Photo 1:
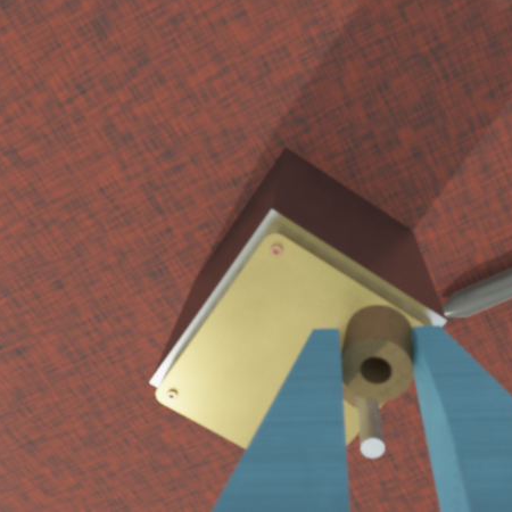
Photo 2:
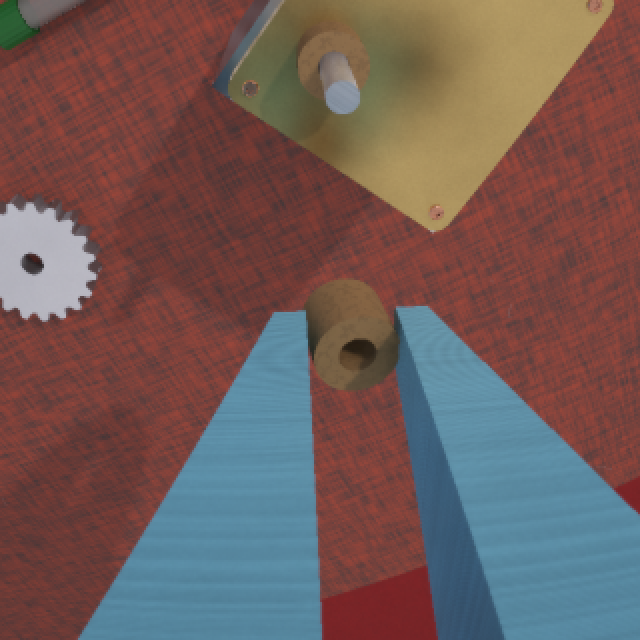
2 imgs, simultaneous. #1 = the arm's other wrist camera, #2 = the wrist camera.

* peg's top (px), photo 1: (372, 448)
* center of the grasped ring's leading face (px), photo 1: (379, 333)
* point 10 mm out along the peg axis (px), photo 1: (375, 473)
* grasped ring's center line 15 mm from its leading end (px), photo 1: (376, 368)
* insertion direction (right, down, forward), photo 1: [0.02, -0.33, 0.94]
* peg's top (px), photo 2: (343, 97)
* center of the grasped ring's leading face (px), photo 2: (341, 314)
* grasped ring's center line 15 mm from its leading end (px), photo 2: (356, 352)
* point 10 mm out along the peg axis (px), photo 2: (347, 111)
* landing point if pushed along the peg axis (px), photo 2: (338, 292)
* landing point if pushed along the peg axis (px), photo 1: (376, 315)
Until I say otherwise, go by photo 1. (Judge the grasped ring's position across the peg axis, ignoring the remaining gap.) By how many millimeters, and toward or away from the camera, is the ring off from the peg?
43.7 mm toward the camera.
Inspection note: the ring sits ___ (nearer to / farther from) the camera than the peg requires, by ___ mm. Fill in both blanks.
Nearer to, 43.7 mm
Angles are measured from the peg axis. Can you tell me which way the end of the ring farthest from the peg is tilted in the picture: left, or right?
Left
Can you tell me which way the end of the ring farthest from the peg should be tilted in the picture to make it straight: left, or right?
Right
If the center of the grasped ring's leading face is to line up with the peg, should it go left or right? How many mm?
left, 6.0 mm
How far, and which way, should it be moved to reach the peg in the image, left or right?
6.0 mm left
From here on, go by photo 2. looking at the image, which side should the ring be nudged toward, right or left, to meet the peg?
right
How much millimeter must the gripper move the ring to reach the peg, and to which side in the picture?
8.3 mm to the right
